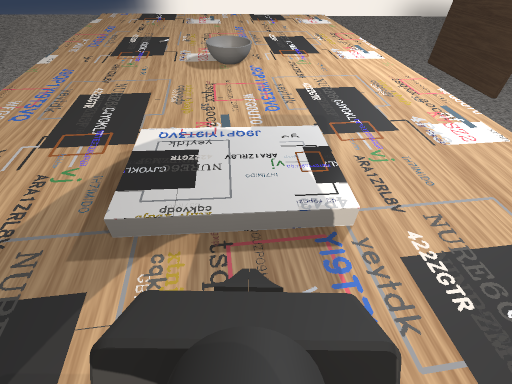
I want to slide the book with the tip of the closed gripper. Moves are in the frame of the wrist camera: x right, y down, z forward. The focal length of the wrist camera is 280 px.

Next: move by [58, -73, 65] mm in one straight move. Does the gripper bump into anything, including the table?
Yes.

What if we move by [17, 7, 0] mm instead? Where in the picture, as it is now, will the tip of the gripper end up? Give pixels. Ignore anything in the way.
[276, 289]

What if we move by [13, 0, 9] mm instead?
[268, 272]

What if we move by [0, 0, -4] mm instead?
[248, 279]

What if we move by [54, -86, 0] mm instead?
[336, 136]
